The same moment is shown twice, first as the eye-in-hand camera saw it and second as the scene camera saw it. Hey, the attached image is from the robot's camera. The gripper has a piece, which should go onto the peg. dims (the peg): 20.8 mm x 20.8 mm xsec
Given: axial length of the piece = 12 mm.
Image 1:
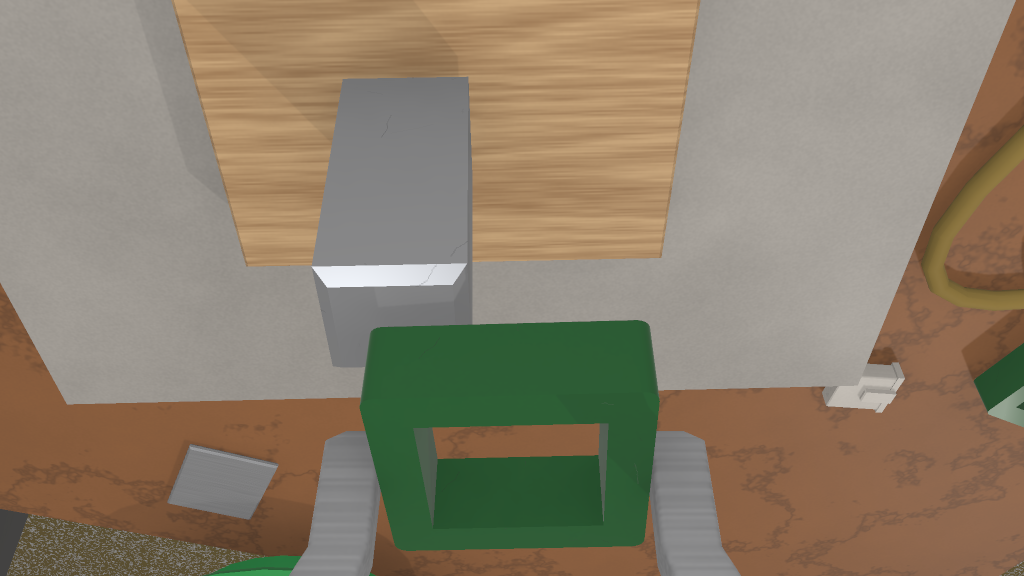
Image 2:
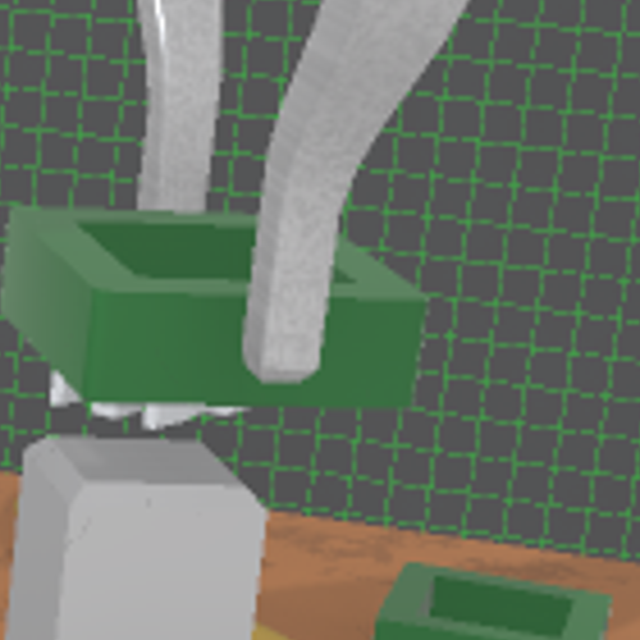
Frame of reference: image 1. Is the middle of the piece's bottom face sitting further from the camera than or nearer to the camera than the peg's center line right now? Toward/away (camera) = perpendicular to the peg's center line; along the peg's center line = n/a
further
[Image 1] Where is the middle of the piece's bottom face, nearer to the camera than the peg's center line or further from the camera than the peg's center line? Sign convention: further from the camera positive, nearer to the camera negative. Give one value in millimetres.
8.7
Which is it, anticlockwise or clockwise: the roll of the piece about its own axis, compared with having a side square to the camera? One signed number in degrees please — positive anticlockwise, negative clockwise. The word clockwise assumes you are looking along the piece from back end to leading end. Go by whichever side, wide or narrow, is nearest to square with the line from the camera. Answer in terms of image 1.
2
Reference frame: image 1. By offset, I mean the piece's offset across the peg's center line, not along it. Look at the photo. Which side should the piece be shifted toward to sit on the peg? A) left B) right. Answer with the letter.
A
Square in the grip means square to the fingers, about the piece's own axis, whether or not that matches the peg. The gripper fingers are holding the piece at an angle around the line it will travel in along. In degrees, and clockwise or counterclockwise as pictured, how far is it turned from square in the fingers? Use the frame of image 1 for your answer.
2 degrees, counterclockwise
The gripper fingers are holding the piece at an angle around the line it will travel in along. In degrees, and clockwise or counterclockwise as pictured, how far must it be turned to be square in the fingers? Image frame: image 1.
2 degrees, clockwise
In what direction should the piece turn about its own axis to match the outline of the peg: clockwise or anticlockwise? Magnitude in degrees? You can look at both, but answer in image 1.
2° clockwise
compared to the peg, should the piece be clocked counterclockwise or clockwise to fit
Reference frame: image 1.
clockwise
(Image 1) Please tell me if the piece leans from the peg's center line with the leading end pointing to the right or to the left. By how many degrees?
2° right
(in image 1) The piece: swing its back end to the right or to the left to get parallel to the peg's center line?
right
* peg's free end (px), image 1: [395, 328]
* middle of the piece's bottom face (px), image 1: [514, 408]
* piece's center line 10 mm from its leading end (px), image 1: [514, 467]
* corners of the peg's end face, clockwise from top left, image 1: [327, 287], [452, 284], [458, 365], [343, 367]
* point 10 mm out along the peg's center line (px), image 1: [391, 384]
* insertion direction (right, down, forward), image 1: [-0.03, -0.72, 0.69]
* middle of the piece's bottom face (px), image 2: [198, 357]
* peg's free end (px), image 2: [145, 460]
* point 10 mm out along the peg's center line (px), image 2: [155, 368]
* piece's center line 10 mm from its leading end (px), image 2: [209, 269]
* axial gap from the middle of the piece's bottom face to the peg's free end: 7.2 mm
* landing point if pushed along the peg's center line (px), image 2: [190, 420]
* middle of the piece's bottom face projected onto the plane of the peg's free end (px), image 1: [513, 369]
